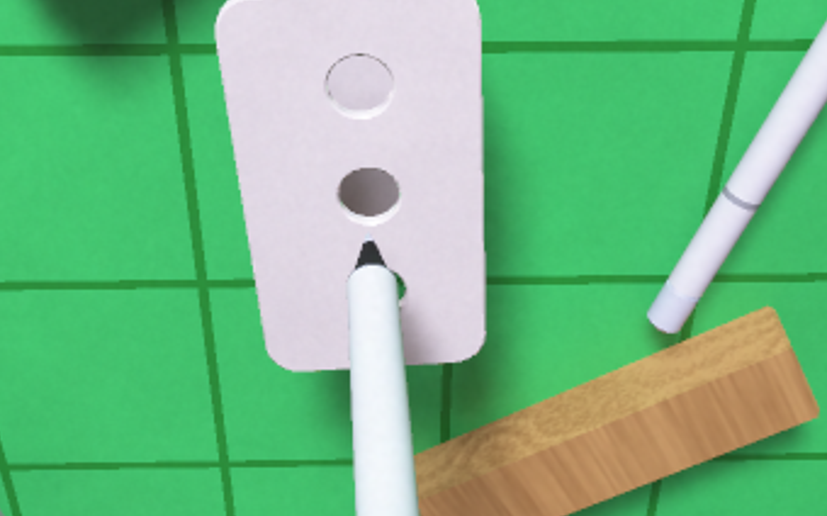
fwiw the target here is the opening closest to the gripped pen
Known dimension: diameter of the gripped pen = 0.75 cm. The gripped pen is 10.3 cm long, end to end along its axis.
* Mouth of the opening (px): (369, 196)
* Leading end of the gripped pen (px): (368, 234)
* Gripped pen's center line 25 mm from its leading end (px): (375, 332)
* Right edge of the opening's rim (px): (399, 196)
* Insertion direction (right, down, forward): [-0.02, -0.63, 0.78]
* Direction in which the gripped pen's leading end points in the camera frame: [-0.06, -0.64, 0.77]
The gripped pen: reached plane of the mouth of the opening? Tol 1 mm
No
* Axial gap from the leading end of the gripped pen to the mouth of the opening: 5.7 mm
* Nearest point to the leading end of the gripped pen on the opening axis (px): (369, 215)
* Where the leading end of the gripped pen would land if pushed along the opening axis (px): (368, 215)
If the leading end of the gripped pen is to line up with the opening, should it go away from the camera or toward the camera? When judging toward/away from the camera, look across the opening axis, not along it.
Toward
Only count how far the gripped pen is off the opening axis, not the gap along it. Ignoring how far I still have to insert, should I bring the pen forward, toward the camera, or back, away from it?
I should bring it forward.
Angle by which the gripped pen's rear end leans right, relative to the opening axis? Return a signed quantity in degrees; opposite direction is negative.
2
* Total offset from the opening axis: 3.5 mm
